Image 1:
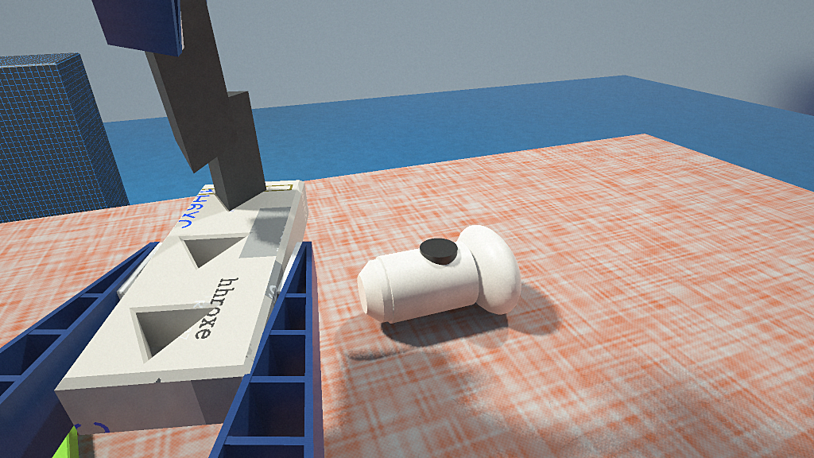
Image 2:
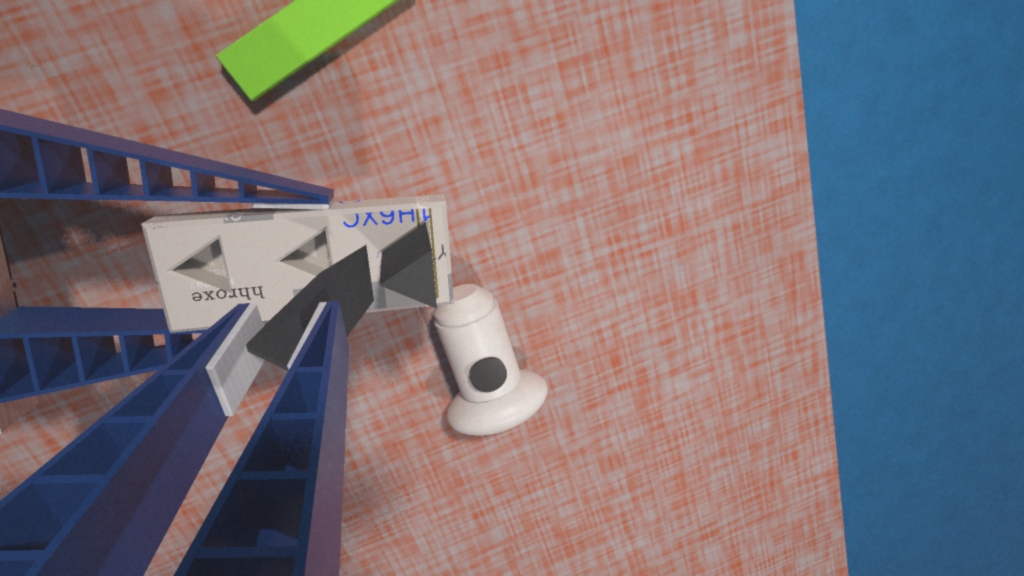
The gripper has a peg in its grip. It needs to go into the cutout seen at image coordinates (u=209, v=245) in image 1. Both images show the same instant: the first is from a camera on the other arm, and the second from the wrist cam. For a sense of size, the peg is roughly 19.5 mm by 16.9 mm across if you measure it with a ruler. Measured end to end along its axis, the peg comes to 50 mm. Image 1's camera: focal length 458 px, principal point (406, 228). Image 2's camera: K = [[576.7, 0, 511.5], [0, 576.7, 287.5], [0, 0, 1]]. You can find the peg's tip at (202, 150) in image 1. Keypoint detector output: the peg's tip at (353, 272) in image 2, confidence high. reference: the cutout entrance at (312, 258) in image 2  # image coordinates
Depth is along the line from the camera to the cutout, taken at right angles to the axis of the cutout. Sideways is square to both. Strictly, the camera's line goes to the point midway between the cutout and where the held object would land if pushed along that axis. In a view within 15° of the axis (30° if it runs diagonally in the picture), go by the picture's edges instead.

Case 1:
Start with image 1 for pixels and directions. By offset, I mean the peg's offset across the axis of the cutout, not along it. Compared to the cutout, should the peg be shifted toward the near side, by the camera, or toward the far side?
Toward the near side, 15 mm.
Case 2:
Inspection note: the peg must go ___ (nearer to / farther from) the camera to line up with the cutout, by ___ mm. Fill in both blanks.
Nearer to, 15 mm
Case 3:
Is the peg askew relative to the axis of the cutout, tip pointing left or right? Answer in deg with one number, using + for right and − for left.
3
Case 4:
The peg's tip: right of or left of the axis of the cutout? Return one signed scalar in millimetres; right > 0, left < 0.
5
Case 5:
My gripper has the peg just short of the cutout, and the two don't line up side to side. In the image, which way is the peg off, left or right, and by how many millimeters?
Right, 5 mm
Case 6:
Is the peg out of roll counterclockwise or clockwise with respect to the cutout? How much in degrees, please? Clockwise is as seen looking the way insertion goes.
0°
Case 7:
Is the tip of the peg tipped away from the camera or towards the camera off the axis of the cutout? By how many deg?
16° away
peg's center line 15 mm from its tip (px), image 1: (190, 108)
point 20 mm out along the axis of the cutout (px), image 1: (193, 185)
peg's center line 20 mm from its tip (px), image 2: (330, 298)
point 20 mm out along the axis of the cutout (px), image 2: (304, 275)
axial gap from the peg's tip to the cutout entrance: 25 mm
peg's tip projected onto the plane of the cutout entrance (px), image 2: (357, 252)
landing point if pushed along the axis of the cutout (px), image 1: (220, 220)
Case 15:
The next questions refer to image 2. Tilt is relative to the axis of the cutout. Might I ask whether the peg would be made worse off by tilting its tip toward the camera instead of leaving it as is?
Yes
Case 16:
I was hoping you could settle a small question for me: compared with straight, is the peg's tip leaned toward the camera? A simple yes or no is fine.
Yes
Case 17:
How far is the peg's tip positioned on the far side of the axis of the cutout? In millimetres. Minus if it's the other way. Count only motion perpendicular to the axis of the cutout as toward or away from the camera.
-8
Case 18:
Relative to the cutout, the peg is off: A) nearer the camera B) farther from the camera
A
